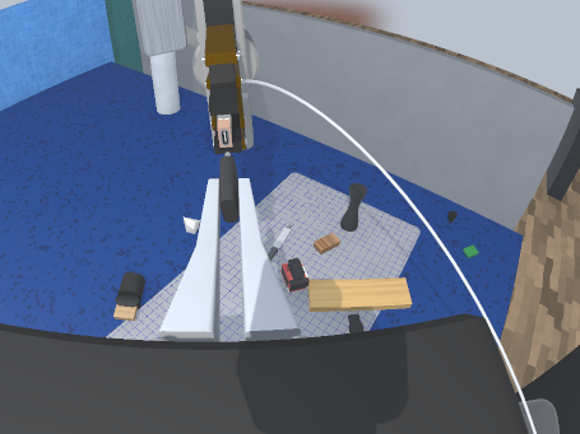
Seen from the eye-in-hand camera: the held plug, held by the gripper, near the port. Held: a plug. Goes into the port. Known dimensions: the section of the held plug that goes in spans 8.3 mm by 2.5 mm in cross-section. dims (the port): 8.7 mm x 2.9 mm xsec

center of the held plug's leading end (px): [228, 158]
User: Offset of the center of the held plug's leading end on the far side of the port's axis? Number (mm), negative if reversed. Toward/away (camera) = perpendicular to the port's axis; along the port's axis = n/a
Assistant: 5
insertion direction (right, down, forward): [-0.02, -0.62, 0.79]
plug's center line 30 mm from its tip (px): [229, 199]
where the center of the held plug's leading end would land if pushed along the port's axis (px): [228, 145]
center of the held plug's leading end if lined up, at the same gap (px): [225, 150]
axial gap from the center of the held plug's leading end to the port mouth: 11 mm
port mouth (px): [225, 137]
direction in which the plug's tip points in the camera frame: [-0.01, -0.59, 0.81]
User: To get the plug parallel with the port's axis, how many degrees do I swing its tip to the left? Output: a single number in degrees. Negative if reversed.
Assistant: 1
